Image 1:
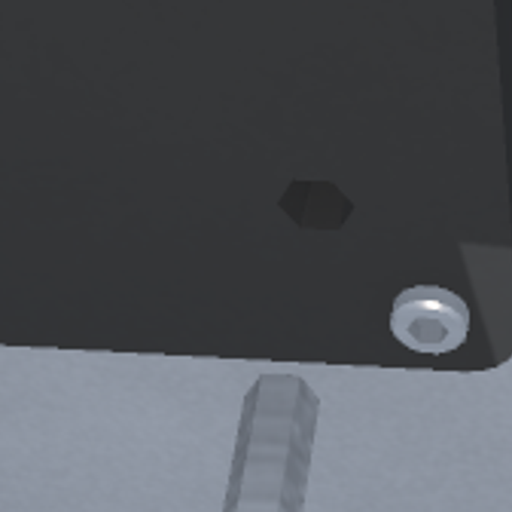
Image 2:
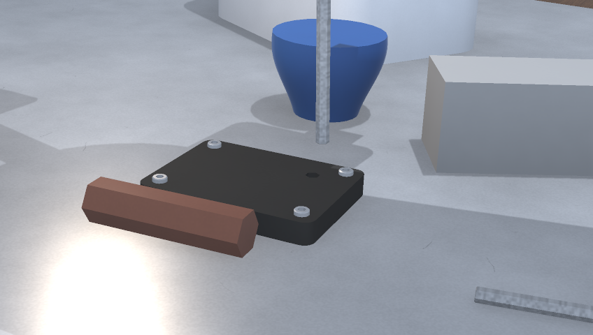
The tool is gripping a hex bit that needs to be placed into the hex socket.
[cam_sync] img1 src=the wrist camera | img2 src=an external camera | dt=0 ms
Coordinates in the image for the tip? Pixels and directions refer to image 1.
(282, 394)

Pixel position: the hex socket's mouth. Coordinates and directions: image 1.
(315, 205)

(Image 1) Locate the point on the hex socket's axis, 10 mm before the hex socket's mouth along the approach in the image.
(285, 333)

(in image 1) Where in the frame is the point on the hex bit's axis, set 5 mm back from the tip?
(271, 462)

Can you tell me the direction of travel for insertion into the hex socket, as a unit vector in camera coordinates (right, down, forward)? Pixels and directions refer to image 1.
[0.12, -0.60, 0.79]

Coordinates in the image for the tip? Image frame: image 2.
(322, 142)

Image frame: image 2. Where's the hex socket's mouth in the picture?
(312, 175)

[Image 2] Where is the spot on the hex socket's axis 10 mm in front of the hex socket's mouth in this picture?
(313, 146)

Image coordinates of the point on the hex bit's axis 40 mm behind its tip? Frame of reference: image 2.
(323, 17)

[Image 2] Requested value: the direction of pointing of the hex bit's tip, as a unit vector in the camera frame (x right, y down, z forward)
[0.00, 0.95, 0.30]

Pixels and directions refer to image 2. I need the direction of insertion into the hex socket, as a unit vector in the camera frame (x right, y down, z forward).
[-0.04, 0.92, 0.38]

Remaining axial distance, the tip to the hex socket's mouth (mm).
11.9 mm

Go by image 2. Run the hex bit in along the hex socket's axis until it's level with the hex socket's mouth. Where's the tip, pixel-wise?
(320, 177)

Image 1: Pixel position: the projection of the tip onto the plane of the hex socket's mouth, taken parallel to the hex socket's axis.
(318, 238)

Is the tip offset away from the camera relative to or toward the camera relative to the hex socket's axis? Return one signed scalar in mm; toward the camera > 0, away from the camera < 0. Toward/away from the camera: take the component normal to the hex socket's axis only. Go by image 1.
-2.9

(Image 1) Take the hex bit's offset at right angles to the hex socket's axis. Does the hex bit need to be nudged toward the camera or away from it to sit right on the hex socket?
Toward it

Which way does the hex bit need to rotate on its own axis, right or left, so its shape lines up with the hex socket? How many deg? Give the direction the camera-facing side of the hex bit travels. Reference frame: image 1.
Left, 4°

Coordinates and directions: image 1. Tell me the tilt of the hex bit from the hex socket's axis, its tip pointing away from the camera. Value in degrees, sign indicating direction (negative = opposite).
+5

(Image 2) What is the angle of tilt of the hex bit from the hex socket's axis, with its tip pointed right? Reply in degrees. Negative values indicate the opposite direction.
+2

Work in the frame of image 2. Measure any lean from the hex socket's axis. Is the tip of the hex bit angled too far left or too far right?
Too far right
